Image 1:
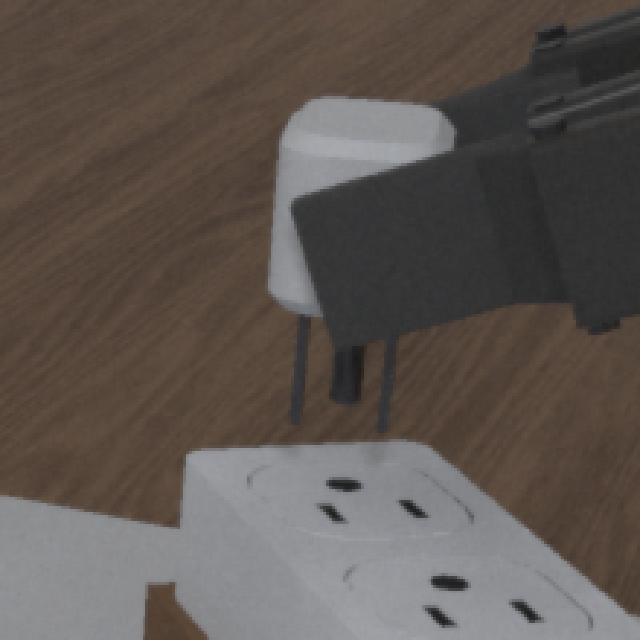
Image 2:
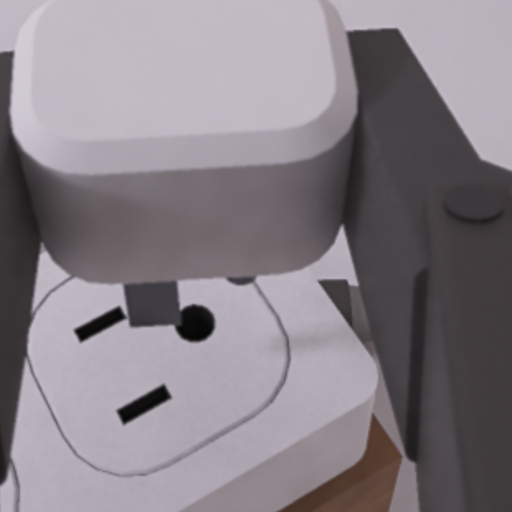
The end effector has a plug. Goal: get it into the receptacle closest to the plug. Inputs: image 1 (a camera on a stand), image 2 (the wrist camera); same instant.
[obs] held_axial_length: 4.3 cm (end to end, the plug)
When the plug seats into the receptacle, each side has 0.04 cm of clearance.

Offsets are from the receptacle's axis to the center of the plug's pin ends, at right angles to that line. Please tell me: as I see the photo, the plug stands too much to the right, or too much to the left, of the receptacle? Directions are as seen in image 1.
Too much to the left

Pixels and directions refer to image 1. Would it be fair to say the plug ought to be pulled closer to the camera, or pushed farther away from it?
pulled

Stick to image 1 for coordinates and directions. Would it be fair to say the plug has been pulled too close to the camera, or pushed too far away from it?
pushed
